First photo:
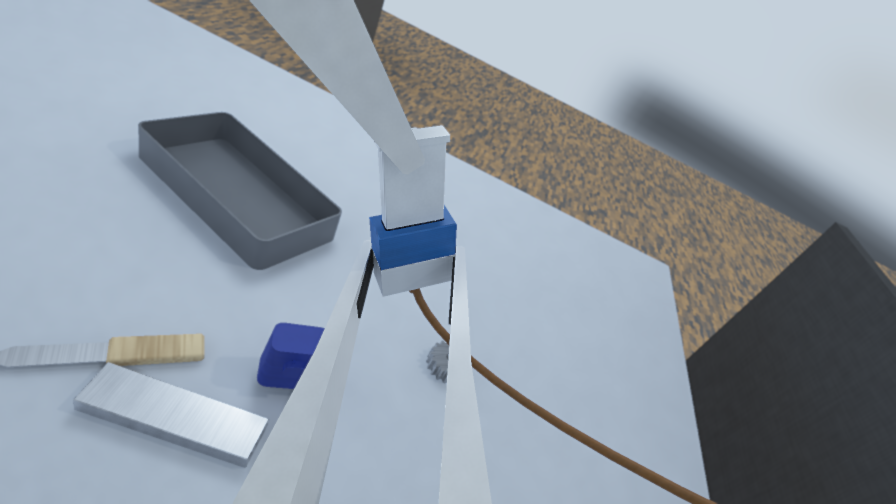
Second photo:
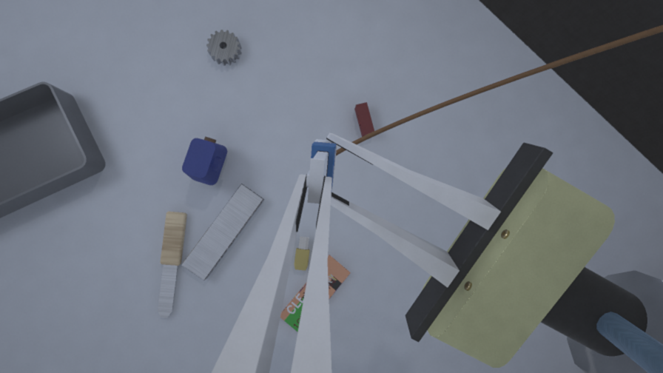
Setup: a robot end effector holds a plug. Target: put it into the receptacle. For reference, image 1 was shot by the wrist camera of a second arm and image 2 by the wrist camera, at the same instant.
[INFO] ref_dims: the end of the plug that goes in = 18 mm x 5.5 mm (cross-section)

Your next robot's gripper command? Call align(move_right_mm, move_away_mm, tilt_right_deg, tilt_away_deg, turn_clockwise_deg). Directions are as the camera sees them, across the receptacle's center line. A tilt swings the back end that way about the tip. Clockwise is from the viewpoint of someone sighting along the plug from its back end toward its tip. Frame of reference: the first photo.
align(0.0, 0.0, 0, 0, 0)
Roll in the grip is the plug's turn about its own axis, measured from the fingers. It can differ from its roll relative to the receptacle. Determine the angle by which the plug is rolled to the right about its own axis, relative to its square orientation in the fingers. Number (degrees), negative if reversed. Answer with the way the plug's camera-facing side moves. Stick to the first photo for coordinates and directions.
0
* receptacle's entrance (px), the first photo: [412, 219]
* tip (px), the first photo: [412, 219]
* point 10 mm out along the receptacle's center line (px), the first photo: [412, 192]
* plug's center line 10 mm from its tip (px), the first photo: [412, 191]
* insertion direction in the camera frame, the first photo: [-0.05, 0.76, 0.65]
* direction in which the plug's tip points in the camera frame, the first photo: [-0.05, 0.76, 0.65]
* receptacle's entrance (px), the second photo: [321, 169]
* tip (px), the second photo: [321, 169]
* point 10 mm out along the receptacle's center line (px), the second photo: [319, 173]
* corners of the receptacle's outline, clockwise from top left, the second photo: [316, 150], [329, 151], [326, 187], [314, 186]
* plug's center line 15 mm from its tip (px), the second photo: [318, 175]
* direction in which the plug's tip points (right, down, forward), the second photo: [0.04, -0.24, 0.97]
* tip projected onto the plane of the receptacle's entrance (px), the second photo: [321, 169]
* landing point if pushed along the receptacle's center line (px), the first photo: [412, 219]
